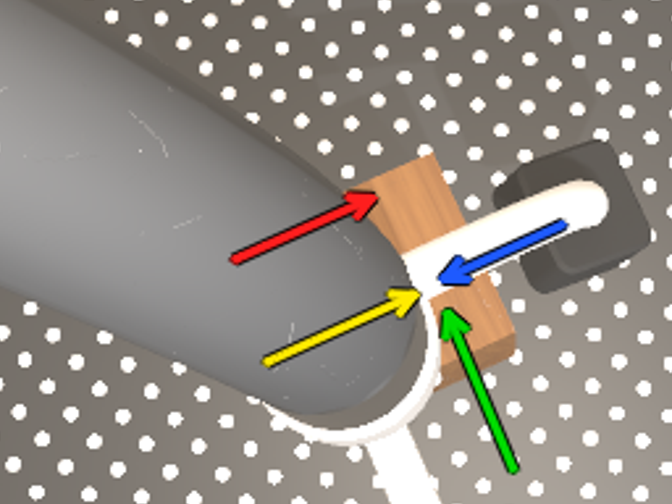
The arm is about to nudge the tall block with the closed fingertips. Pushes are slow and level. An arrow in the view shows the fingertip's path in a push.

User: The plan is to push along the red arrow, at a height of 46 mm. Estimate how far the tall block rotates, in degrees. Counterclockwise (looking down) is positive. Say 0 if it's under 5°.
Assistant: -18
